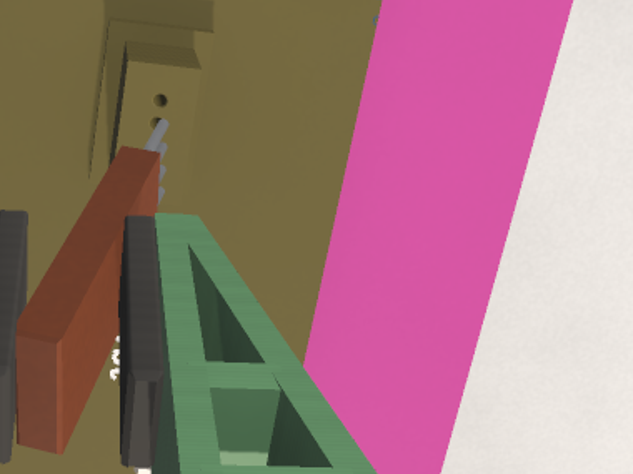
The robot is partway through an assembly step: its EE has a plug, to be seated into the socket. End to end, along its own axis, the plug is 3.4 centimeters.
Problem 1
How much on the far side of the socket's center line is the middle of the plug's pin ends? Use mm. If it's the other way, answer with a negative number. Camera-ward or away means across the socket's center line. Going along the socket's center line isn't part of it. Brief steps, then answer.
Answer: Tip at (161, 157), socket at (154, 135)
Gap along the axis ≈ 9.5 mm
Pushed straight in, it lands at (156, 127)
Its miss has a component of 7.5 px nearer to the camera
Scale that way ≈ 9.0 px/mm
Offset = 7.5 / 9.0 = 0.8 mm
Final answer: -0.8
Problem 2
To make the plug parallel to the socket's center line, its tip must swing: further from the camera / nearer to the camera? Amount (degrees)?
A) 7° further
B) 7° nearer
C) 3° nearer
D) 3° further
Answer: A
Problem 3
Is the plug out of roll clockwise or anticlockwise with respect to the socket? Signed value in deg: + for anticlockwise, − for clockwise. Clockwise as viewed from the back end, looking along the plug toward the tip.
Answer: 4
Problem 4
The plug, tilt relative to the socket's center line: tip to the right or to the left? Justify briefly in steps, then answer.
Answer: Tip at (161, 157)
30 mm back along its center line: (57, 357)
If it were straight, that would be at (189, 302)
The difference has a component of 142.5 px to the left
At about 13.86 px/mm, that's 142.5 / 13.86 = 10.3 mm
Its back end leans asin(10.3 / 30) = 20° that way, so its tip points to the right
Final answer: Right
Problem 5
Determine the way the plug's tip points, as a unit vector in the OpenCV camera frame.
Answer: [0.27, -0.51, 0.82]
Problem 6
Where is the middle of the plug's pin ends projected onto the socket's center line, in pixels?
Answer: (160, 166)
